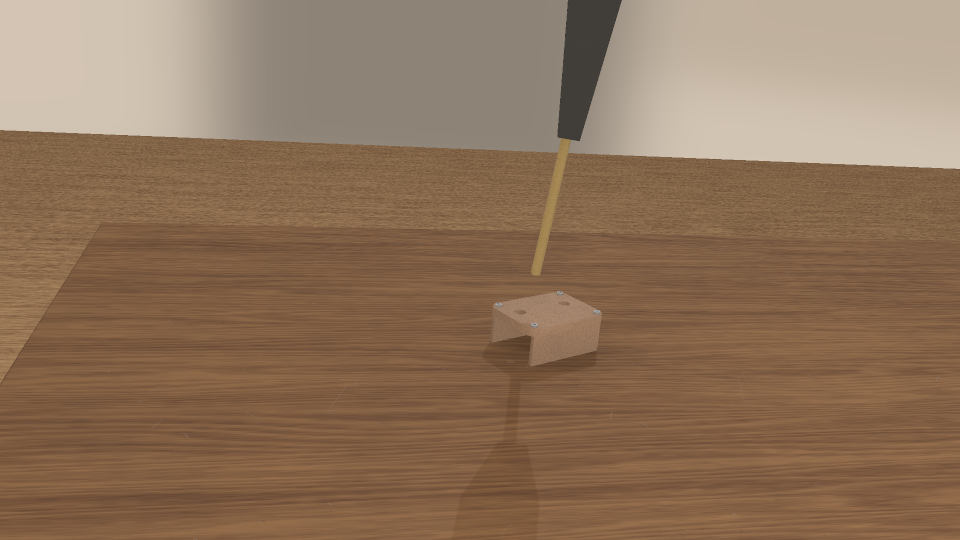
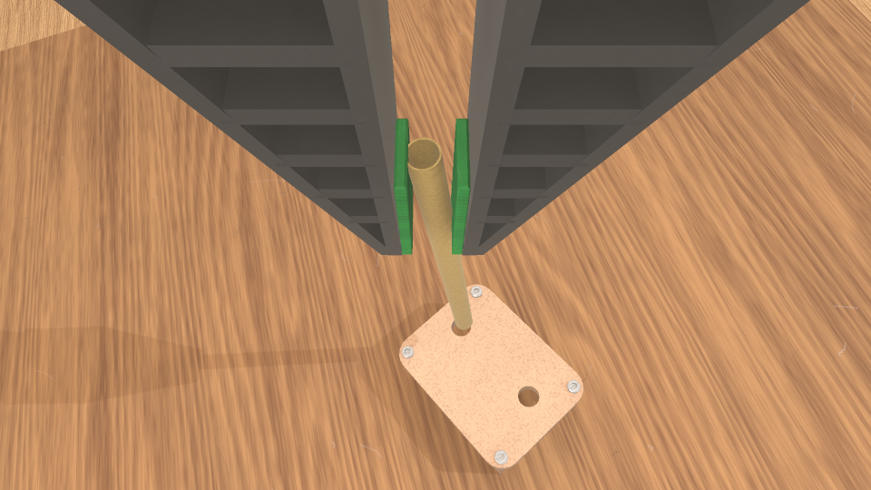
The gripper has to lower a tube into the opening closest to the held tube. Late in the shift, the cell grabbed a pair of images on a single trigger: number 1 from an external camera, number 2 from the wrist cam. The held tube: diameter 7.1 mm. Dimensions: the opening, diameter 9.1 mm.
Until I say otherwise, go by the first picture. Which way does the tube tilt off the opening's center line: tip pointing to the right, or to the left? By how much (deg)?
6° left
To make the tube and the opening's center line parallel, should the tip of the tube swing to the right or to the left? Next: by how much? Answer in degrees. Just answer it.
6° right
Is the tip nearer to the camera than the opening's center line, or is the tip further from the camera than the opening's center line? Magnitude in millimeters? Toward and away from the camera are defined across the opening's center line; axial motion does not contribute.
3.2 mm further
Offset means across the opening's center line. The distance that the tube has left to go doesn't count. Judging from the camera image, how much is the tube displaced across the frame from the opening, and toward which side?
8.2 mm toward the right
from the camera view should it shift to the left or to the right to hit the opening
to the left
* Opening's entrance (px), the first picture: [520, 312]
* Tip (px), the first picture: [535, 273]
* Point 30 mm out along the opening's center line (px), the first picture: [524, 274]
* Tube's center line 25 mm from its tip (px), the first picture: [542, 242]
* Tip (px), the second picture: [463, 321]
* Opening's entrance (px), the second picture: [461, 326]
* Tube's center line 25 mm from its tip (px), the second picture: [459, 305]
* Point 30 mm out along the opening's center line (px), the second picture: [455, 303]
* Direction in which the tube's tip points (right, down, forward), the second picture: [0.11, 0.35, 0.93]
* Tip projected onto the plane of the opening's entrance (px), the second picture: [468, 343]
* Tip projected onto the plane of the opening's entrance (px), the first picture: [531, 311]
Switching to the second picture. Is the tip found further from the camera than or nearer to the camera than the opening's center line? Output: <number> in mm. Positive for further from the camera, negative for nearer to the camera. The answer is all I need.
-8.7
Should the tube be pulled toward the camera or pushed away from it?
pushed
